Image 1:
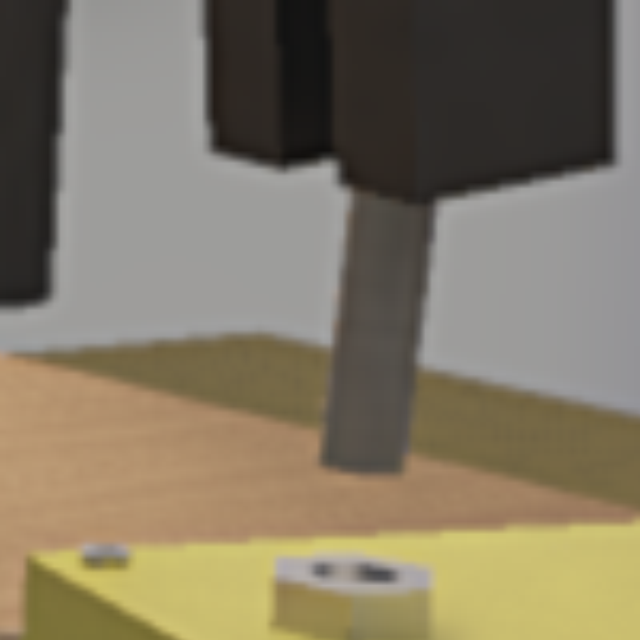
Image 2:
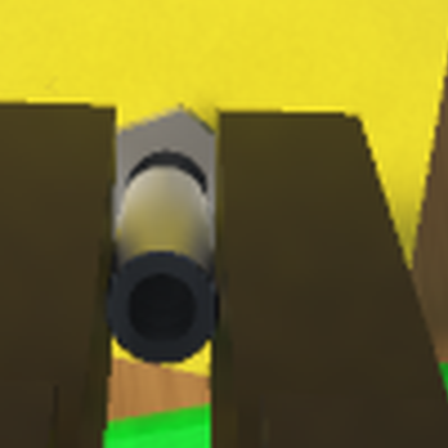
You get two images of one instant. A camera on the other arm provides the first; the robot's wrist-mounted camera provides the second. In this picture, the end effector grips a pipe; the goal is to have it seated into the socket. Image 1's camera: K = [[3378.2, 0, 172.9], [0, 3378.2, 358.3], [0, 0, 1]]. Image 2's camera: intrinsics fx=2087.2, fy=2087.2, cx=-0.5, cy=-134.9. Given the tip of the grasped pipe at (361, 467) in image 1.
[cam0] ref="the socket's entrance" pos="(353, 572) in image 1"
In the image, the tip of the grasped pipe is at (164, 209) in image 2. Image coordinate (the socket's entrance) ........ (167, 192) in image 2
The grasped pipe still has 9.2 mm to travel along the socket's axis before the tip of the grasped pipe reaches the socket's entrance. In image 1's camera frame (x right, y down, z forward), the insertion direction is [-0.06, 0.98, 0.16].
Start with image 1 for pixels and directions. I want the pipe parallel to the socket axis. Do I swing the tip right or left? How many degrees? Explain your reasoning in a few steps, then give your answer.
Tip at (361, 467)
20 mm back along its center line: (389, 236)
If it were straight, that would be at (377, 235)
The difference has a component of 11.8 px right
At about 11.88 px/mm, that's 11.8 / 11.88 = 1.0 mm
Its tail end leans asin(1.0 / 20) = 3° that way, so its tip points left
So: right, 3 deg
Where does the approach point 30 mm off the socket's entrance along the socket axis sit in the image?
(378, 225)
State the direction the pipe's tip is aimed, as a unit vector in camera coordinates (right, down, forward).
[-0.11, 0.98, 0.16]
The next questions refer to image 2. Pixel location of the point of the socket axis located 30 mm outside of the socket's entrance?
(154, 254)
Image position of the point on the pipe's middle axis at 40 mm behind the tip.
(162, 286)
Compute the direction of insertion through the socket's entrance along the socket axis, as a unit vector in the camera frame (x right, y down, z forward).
[0.11, -0.01, 0.99]
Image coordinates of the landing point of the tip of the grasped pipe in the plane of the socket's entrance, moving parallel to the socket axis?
(167, 192)
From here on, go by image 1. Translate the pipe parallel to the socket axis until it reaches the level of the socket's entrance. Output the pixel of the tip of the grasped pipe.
(354, 572)
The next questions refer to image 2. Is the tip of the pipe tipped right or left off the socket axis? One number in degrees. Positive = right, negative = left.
-2
